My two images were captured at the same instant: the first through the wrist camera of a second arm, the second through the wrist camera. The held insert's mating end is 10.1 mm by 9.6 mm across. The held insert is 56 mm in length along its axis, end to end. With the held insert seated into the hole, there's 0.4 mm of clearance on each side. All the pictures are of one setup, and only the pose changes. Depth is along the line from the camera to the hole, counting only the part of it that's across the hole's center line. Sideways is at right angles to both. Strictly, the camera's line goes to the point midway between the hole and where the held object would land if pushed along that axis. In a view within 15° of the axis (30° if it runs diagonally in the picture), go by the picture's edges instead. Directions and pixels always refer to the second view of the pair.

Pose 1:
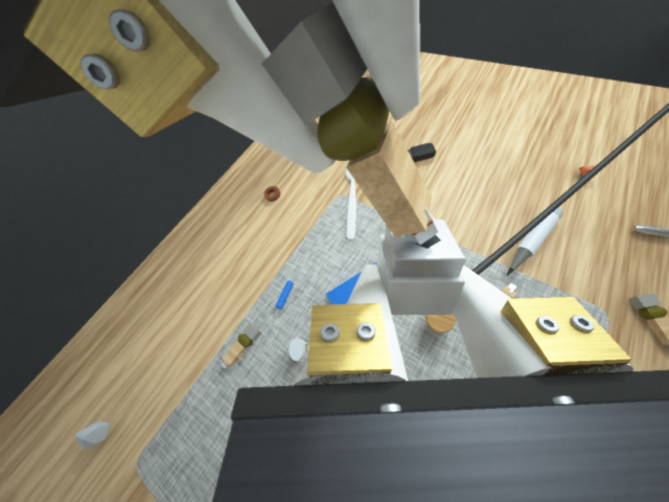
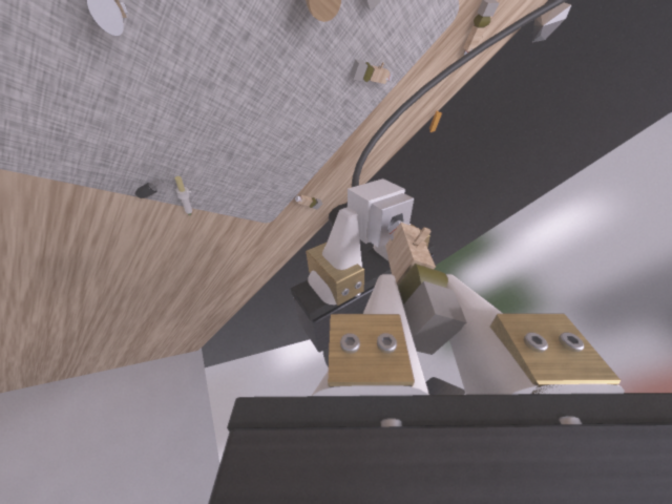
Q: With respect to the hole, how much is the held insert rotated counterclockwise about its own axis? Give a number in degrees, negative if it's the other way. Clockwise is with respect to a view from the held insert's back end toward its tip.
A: -22
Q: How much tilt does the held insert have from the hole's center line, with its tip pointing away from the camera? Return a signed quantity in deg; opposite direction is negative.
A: 27
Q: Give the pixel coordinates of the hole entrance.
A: (396, 223)
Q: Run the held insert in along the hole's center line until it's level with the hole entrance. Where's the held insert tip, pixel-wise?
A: (394, 226)

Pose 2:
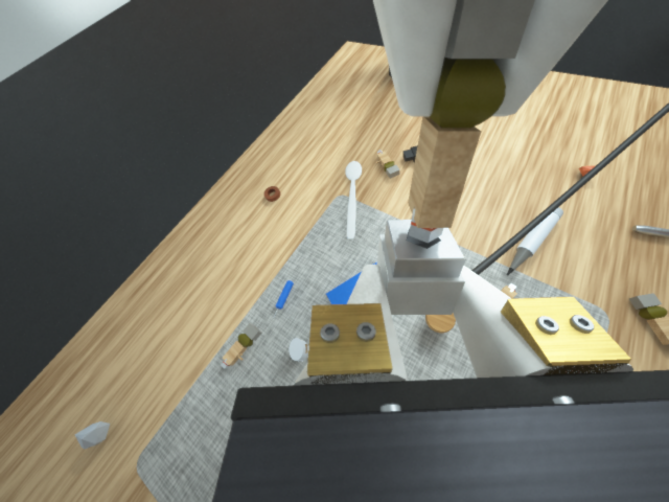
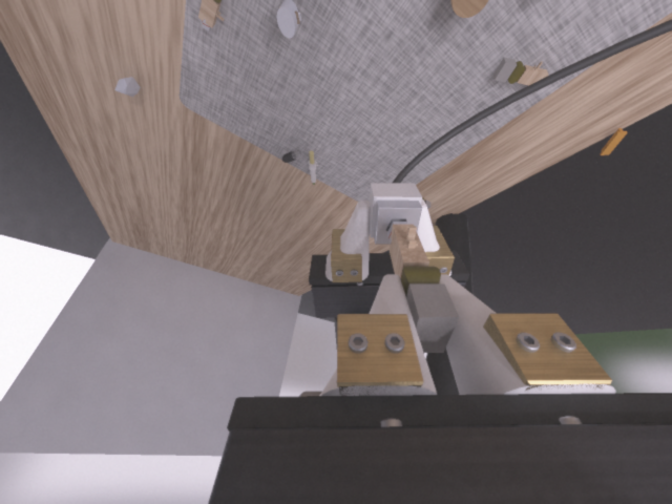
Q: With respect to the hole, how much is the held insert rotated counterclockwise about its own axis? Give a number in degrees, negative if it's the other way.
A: 0
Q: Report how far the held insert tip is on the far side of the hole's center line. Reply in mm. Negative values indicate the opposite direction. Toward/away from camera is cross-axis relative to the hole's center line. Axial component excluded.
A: 0.0
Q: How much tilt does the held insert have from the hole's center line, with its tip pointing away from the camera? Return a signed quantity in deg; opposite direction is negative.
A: 0
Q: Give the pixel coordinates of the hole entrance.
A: (397, 227)
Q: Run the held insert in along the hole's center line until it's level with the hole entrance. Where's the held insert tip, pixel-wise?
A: (397, 227)

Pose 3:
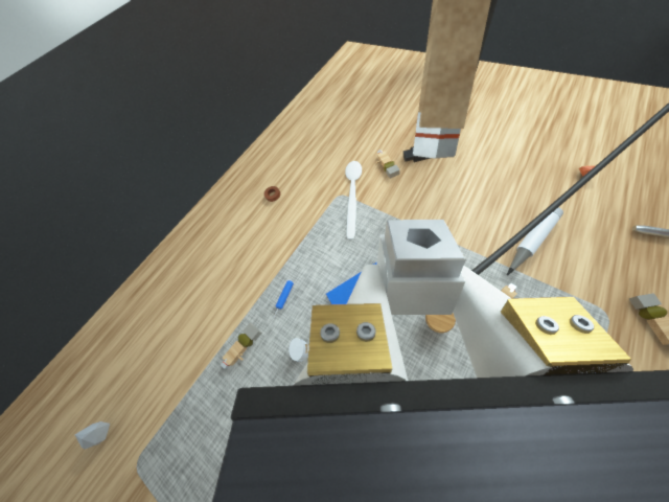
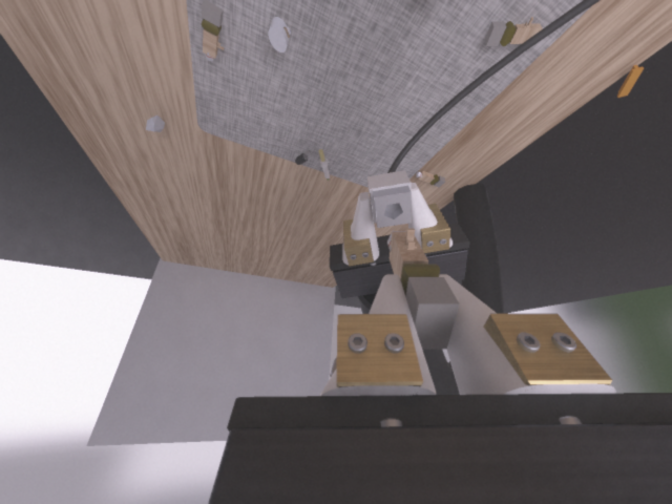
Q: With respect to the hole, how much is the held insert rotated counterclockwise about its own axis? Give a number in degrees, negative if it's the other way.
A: -11
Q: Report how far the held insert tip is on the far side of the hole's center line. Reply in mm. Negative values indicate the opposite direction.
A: -1.1
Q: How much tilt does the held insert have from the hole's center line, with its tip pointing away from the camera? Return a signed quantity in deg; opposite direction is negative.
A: 11
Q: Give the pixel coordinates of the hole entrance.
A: (393, 211)
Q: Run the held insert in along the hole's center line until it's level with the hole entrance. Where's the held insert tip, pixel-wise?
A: (389, 210)

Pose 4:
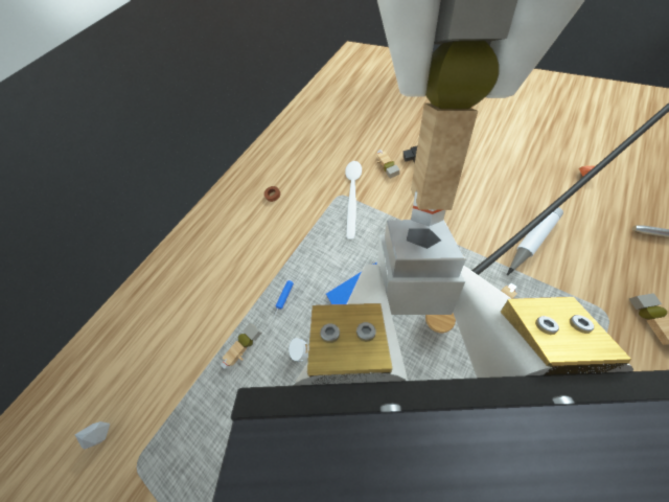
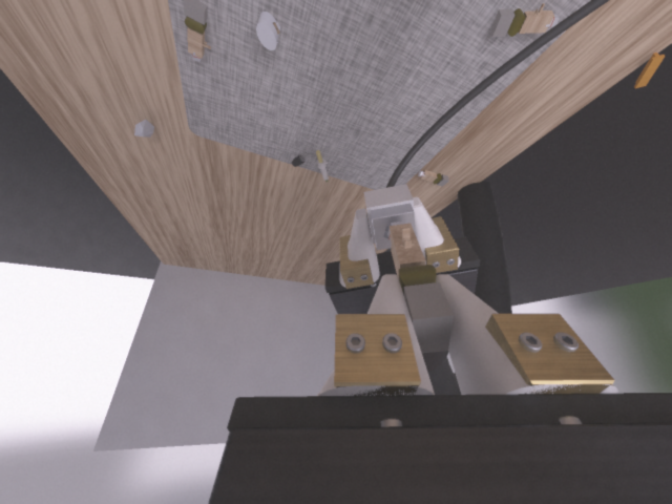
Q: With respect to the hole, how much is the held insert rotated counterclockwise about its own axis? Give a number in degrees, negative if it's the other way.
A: -2
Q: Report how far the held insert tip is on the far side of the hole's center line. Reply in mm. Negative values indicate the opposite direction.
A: -4.5
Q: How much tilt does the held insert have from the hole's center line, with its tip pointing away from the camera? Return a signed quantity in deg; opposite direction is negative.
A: 3
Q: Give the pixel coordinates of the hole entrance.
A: (394, 232)
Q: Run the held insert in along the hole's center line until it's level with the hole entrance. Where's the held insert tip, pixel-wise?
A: (396, 224)

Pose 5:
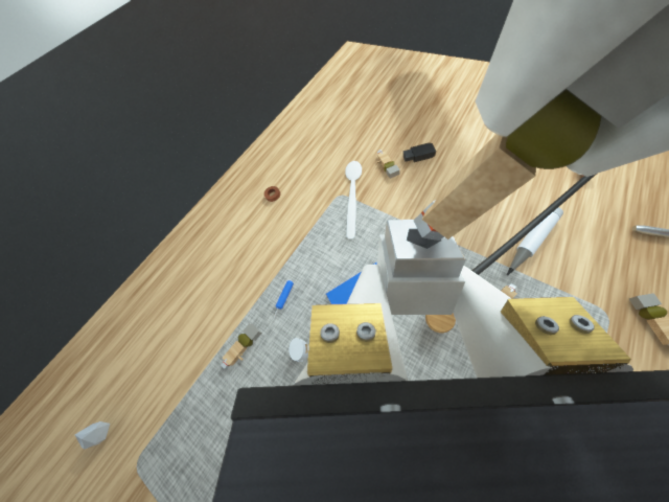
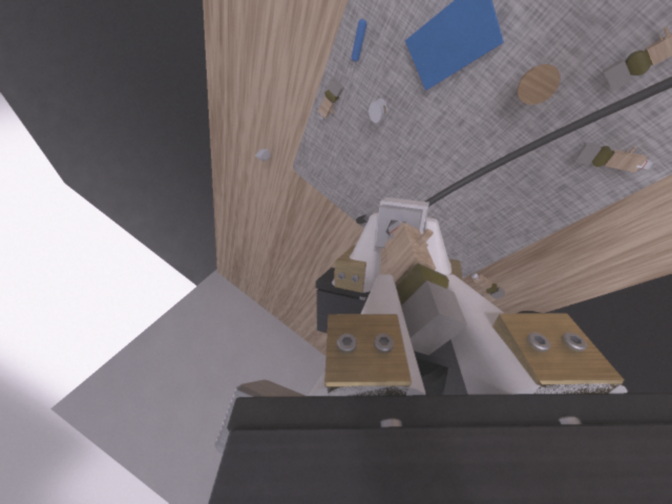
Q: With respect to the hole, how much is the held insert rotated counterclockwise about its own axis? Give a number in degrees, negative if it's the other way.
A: -28
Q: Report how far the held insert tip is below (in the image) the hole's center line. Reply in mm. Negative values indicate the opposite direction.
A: -1.2
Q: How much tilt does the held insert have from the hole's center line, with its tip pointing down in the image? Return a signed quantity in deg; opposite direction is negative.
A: -20
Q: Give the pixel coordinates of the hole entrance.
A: (397, 230)
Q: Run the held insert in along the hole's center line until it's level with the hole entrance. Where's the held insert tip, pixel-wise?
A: (400, 227)
